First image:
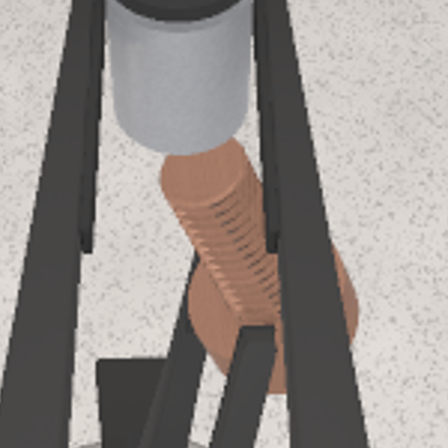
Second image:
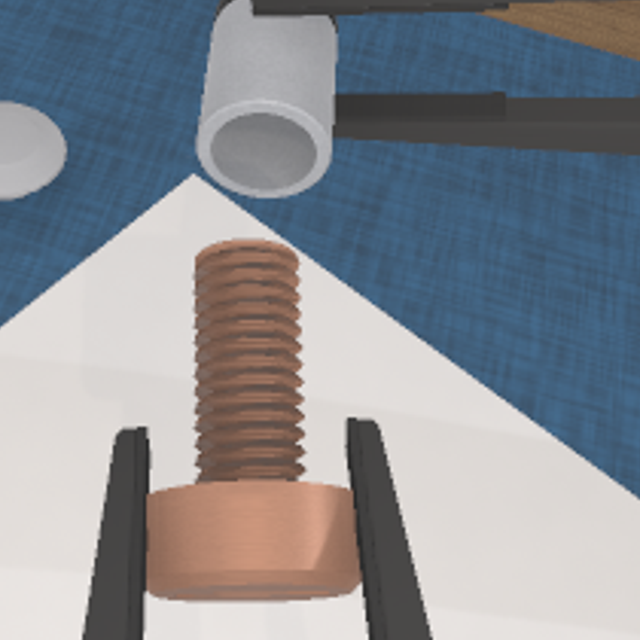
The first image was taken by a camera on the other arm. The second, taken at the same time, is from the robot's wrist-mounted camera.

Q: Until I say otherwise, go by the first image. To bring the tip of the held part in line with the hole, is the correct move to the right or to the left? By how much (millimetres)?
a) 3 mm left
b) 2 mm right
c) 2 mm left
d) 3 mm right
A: a

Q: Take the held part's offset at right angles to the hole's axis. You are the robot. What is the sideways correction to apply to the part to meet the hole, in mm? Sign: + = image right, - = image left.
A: -3 mm

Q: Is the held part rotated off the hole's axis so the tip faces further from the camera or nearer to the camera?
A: further

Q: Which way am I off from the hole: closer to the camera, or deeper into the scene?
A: Deeper into the scene.

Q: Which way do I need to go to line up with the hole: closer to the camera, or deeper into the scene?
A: Closer to the camera.

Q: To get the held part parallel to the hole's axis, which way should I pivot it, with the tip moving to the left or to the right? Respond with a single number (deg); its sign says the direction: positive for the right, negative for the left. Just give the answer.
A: +19

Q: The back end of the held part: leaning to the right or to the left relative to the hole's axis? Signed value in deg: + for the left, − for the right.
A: -19
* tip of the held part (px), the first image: (201, 166)
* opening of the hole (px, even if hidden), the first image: (181, 102)
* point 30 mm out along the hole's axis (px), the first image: (182, 216)
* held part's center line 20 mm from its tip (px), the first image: (238, 236)
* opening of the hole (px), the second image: (263, 153)
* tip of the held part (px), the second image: (246, 257)
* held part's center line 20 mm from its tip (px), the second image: (248, 388)
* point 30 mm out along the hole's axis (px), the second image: (248, 305)
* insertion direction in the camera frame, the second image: [0.08, -0.81, 0.57]
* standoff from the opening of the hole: 18 mm
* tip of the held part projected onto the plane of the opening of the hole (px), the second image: (255, 168)
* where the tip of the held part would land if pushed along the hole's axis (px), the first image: (201, 93)

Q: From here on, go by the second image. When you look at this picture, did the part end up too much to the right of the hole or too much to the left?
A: left

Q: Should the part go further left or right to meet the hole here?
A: right

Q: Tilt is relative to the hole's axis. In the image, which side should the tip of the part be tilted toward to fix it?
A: Right
